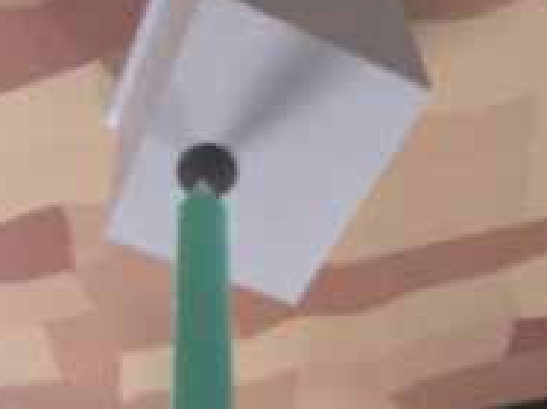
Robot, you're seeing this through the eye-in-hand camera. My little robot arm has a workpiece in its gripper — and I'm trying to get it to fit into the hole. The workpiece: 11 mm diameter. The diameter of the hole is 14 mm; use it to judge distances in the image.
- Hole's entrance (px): (207,172)
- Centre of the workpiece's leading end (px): (202,180)
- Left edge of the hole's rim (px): (175,172)
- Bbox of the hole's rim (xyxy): [175, 142, 238, 199]
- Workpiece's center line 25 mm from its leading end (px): (202,247)
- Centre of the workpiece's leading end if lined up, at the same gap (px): (207,177)
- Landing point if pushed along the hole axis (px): (202,175)
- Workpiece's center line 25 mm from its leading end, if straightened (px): (201,247)
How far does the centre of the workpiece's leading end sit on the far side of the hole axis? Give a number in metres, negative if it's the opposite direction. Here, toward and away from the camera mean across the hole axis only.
0.0008
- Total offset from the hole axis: 0.0014 m
